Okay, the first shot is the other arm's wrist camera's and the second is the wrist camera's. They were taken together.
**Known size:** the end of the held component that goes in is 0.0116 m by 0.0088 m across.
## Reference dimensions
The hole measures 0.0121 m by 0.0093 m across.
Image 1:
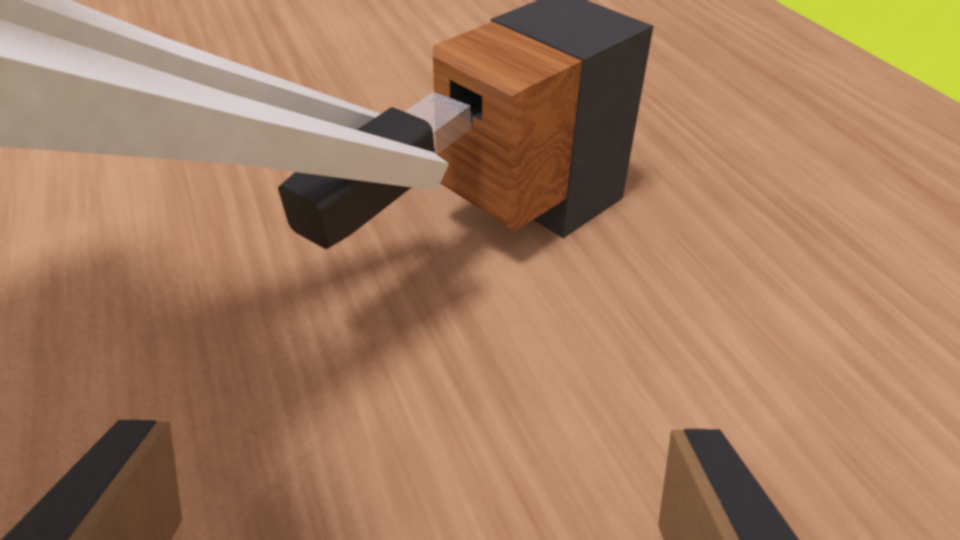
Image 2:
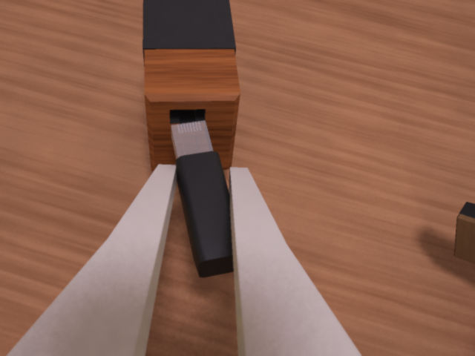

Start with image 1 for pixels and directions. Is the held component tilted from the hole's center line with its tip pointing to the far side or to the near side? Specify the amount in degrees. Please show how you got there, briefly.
If it were straight, the held component would be seen about 54° from end-on
It's seen about 50° from end-on
Its back end leans 54 - 50 = 4° to the near side, so its tip points to the far side
Answer: Far side, 4°

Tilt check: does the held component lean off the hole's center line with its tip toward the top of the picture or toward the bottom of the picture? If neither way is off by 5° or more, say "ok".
Up
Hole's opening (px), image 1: (465, 100)
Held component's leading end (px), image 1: (452, 109)
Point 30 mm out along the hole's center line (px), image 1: (371, 144)
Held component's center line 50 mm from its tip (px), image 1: (305, 216)
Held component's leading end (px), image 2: (188, 128)
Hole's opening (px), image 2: (187, 116)
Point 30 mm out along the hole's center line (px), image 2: (191, 189)
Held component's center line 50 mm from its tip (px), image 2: (220, 264)
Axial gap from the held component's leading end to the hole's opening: 4.4 mm
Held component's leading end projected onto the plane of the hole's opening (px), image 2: (187, 118)
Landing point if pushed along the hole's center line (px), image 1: (465, 103)

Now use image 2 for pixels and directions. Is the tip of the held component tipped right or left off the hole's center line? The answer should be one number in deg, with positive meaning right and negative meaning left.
-8

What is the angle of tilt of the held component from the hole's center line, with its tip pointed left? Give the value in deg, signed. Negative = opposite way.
8
